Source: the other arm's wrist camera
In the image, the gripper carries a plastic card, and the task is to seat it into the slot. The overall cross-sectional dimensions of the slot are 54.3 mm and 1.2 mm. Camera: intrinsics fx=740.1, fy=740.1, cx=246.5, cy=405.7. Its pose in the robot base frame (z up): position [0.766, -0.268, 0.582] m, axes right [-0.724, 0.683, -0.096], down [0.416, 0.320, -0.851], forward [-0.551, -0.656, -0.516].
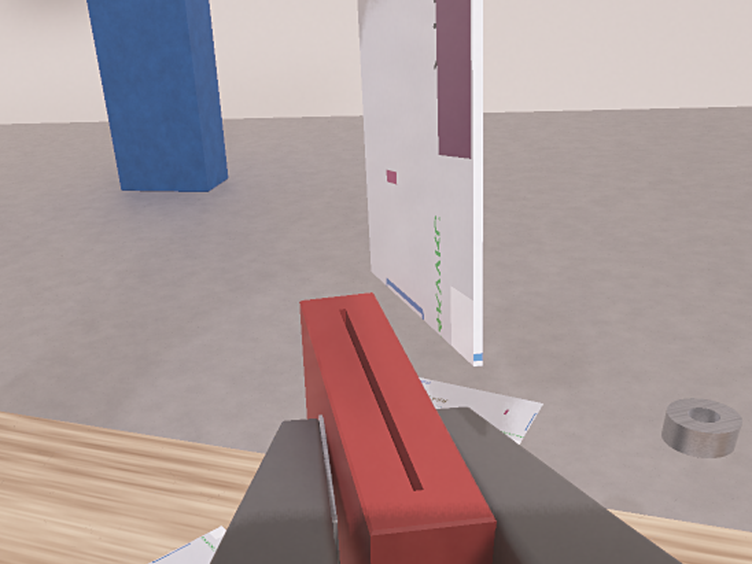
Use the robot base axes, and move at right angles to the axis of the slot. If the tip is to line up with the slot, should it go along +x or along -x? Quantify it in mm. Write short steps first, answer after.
Move right ≈ -5.7 mm, along [-0.60, 0.80, 0.00]
Move to the far side ≈ 2.5 mm, along [-0.80, -0.60, 0.00]
x: -5.7 × -0.6 + 2.5 × -0.8 = 1.4 mm
=> +x, 1.4 mm
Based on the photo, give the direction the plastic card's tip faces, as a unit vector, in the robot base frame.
[0.11, 0.14, -0.98]
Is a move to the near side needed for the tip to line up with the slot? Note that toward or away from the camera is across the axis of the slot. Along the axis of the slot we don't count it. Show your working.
Tip at [413, 308], slot at [372, 380]
Gap along the axis ≈ 12.9 mm
Pushed straight in, it lands at [411, 389]
Its miss has a component of 8.3 px to the near side
Scale that way ≈ 3.36 px/mm
Offset = 8.3 / 3.36 = 2.5 mm
=> no
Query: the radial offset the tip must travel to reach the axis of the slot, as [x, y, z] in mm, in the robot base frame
[1.5, -6.0, 0.0]
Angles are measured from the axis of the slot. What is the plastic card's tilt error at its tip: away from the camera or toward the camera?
The tip is off by 10° toward the camera.
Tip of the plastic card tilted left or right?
Right
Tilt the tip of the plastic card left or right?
Left
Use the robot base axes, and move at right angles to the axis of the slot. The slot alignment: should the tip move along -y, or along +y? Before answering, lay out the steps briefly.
Move right ≈ -5.7 mm, along [-0.60, 0.80, 0.00]
Move to the far side ≈ 2.5 mm, along [-0.80, -0.60, 0.00]
y: -5.7 × 0.8 + 2.5 × -0.6 = -6.1 mm
=> -y
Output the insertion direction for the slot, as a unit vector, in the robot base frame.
[0.00, 0.00, -1.00]
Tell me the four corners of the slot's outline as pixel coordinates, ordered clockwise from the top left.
[339, 311], [346, 311], [421, 484], [411, 485]
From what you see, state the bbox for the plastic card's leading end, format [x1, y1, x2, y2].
[372, 273, 477, 364]
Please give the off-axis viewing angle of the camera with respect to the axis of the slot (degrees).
60°
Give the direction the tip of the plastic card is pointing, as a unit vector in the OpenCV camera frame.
[0.11, 0.93, 0.35]
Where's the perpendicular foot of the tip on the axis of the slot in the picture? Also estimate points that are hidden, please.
[371, 301]
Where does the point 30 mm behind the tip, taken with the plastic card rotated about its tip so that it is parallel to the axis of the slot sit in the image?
[417, 71]
